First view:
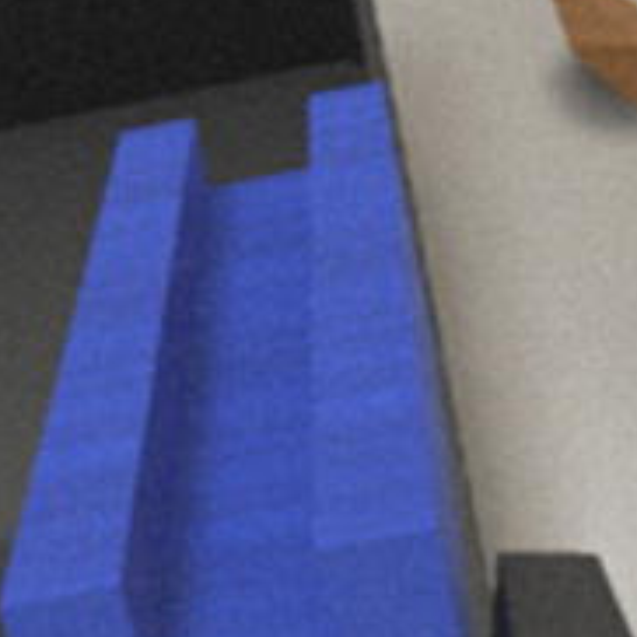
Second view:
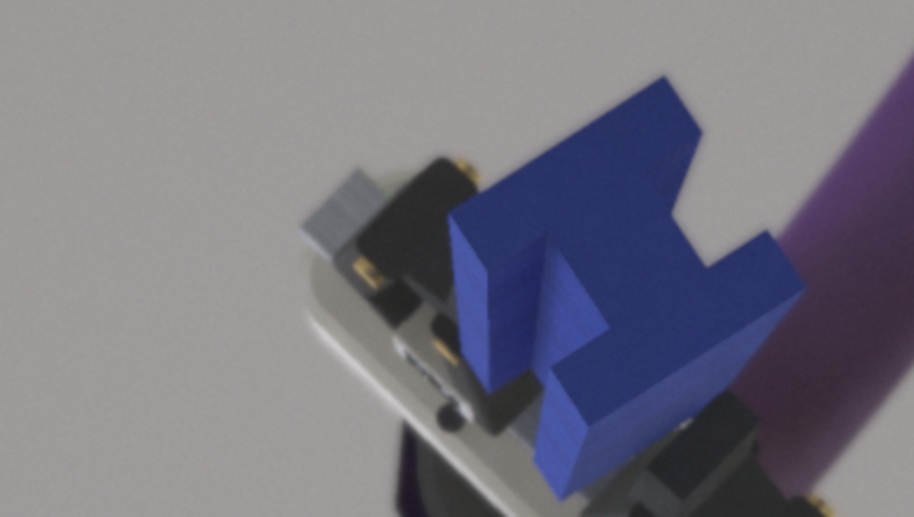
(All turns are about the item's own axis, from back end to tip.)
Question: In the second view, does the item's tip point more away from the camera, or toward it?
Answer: Toward

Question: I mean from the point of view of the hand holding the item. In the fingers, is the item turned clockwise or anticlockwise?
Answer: Anticlockwise

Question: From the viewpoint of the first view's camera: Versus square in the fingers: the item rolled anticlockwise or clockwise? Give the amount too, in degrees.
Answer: Anticlockwise, 13°

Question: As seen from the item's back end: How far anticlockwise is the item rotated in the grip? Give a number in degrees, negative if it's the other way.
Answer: 13

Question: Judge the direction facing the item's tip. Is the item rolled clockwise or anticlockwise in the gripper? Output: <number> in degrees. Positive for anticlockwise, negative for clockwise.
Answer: -13
